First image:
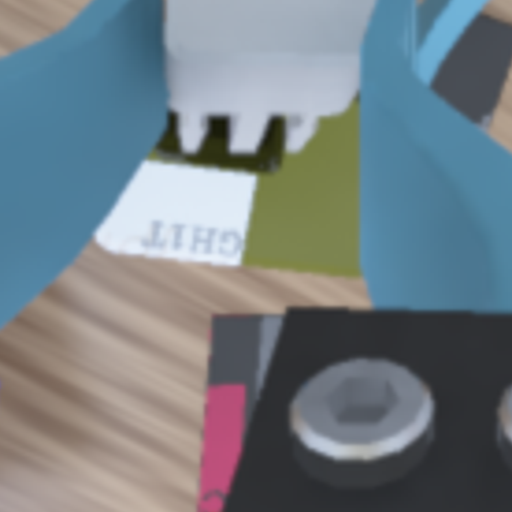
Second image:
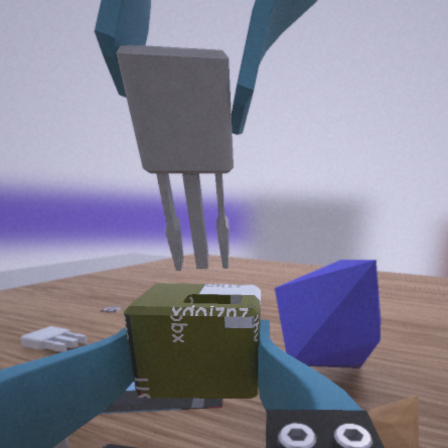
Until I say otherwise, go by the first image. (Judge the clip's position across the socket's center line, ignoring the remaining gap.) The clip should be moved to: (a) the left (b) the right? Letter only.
a
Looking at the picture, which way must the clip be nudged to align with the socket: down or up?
Down
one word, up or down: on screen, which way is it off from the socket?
up
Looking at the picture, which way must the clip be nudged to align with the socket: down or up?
Down
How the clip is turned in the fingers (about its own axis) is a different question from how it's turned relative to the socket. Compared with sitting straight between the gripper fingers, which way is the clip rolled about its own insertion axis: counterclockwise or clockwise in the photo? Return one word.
counterclockwise
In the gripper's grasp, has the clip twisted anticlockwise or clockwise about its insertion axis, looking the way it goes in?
Anticlockwise
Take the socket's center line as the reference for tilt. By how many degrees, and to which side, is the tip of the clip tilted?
3° to the left
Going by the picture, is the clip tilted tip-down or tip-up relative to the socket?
tip-down
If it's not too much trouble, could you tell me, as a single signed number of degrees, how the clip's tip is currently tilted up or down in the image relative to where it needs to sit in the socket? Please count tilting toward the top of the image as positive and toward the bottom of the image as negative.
-20°
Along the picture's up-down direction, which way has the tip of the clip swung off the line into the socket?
Downward
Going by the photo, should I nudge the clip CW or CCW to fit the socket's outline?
Nudge it 8° CW.
